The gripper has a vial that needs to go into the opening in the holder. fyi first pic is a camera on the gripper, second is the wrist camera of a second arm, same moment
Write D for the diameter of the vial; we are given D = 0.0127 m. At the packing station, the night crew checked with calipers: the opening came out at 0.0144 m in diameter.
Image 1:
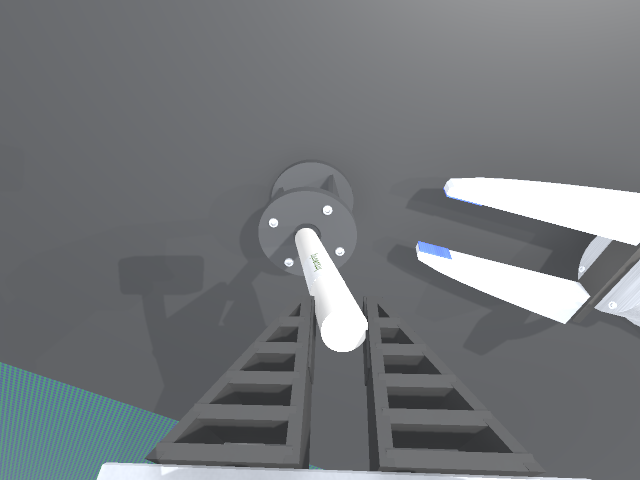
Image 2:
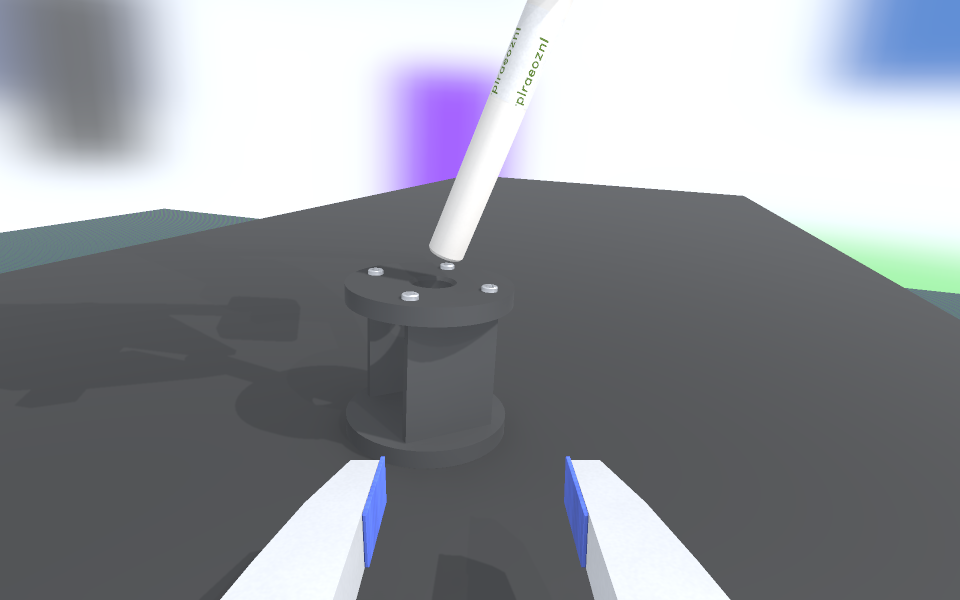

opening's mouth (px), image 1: [307, 235]
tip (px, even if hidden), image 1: [305, 238]
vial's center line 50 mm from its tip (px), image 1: [316, 264]
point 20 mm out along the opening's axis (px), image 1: [304, 253]
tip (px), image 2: [445, 254]
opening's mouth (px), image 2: [432, 281]
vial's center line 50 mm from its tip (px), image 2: [502, 116]
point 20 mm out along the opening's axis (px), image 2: [434, 225]
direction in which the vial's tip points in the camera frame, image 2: [-0.38, 0.86, 0.35]
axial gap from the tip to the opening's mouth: 10.0 mm
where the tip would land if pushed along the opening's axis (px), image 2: [444, 281]
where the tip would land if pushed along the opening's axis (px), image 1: [307, 229]
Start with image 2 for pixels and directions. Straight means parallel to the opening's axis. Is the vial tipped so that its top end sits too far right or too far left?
right
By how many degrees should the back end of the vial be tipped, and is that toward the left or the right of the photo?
19°, toward the left.
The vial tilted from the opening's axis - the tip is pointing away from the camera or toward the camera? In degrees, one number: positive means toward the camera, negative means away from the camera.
-7
